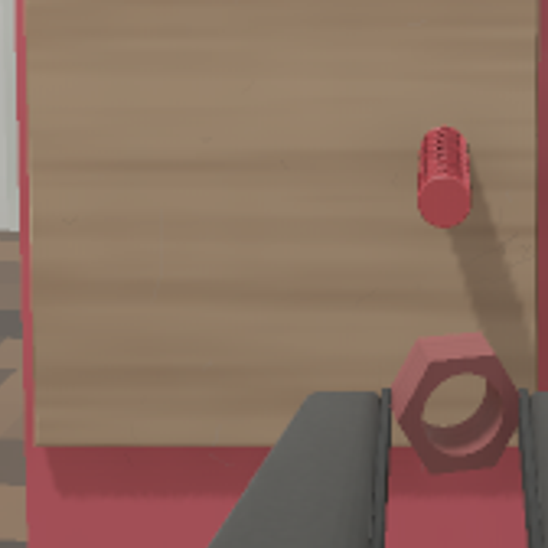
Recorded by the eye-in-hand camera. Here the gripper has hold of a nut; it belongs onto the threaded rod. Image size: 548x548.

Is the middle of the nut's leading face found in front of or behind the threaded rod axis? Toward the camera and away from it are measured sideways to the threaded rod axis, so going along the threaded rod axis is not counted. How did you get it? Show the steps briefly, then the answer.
Leading end at x=448, y=387, threaded rod at x=444, y=202
Gap along the axis ≈ 27.7 mm
Pushed straight on, it lands at x=447, y=272
Its miss has a component of 70.2 px away from the viewer
Scale that way ≈ 9.16 px/mm
Offset = 70.2 / 9.16 = 7.7 mm
Final answer: behind
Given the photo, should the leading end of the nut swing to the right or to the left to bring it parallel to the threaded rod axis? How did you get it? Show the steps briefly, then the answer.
Leading end at x=448, y=387
10 mm back along its center line: x=479, y=442
If it were straight, that would be at x=448, y=444
The difference has a component of 30.8 px to the right
At about 12.74 px/mm, that's 30.8 / 12.74 = 2.4 mm
Its tail end leans asin(2.4 / 10) = 14° that way, so its leading end points to the left
Final answer: right
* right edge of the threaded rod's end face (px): x=471, y=202
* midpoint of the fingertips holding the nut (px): x=454, y=409
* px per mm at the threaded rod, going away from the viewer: 9.2
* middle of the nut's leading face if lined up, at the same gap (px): x=444, y=300
